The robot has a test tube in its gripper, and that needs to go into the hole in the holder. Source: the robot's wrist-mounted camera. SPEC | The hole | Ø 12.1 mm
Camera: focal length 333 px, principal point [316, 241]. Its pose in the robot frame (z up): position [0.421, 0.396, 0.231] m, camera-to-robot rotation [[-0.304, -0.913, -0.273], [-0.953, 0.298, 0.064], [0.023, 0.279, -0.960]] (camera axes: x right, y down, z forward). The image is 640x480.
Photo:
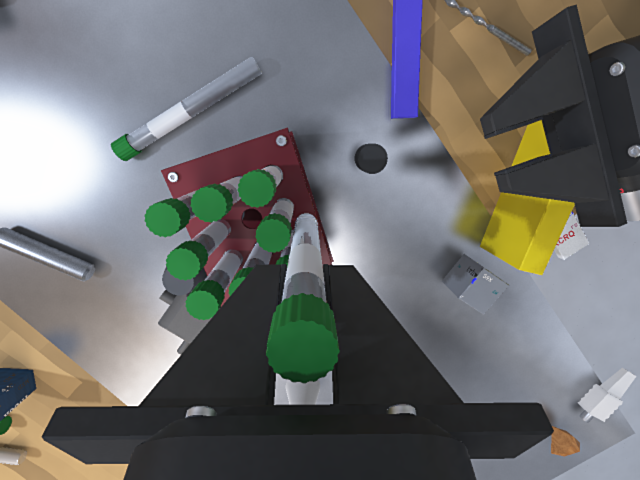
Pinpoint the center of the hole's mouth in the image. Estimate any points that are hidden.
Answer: [251, 218]
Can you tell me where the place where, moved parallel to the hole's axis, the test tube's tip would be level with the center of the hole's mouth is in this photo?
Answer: [306, 213]
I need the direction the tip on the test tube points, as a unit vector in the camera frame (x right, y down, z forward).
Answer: [-0.02, -0.28, 0.96]
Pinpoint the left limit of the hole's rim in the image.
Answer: [241, 218]
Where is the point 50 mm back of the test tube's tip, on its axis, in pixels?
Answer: [305, 256]
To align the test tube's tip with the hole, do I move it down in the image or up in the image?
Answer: Down
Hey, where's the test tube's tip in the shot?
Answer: [306, 224]
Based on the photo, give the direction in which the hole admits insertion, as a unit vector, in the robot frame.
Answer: [0.00, 0.00, -1.00]
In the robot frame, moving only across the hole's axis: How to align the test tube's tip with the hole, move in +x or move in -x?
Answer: +x
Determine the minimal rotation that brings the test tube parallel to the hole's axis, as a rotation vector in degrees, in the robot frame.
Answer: [0, 0, 0]
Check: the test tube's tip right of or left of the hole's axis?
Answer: Right
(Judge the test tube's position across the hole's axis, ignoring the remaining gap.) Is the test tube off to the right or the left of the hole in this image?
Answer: The right
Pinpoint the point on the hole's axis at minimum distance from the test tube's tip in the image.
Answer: [243, 229]
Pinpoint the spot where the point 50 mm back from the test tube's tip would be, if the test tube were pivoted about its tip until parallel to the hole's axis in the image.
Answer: [305, 256]
